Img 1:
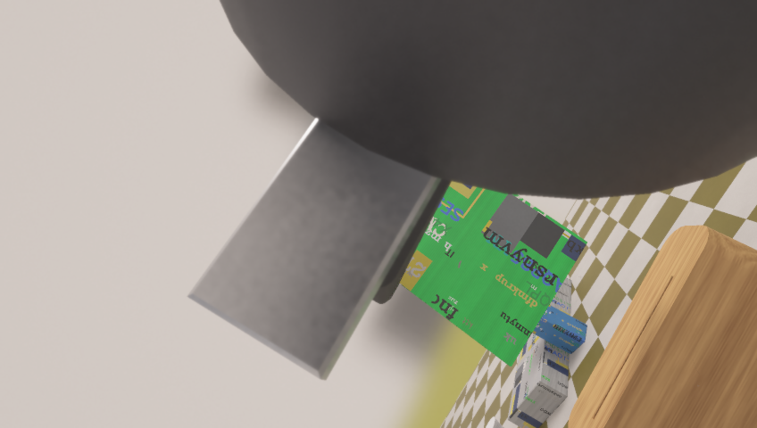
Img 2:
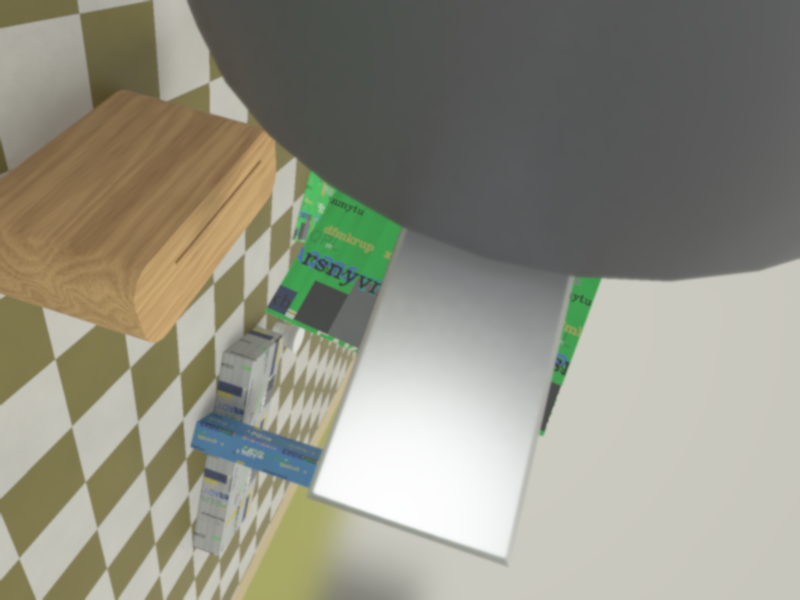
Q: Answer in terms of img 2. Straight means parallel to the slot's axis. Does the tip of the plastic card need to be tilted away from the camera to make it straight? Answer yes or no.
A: no

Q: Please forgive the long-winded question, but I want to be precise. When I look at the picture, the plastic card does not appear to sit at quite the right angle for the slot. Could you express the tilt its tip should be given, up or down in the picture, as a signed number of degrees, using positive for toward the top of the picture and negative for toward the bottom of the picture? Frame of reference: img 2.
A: -6°

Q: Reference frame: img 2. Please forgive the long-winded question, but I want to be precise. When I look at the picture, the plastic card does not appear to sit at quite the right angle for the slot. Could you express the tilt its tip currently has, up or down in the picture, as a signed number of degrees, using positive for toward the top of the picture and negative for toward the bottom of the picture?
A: +6°

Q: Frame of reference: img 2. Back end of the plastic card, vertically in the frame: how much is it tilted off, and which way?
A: 6°, down

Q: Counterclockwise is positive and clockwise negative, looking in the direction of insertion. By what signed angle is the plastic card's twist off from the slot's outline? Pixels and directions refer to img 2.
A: +21°

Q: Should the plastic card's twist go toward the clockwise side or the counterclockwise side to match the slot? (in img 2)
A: clockwise

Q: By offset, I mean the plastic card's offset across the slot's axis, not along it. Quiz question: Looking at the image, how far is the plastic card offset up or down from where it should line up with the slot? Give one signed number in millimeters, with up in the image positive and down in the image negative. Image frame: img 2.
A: -1.5 mm

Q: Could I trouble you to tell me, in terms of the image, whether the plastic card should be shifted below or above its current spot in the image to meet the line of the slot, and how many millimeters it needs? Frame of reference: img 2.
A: Above, 1.5 mm
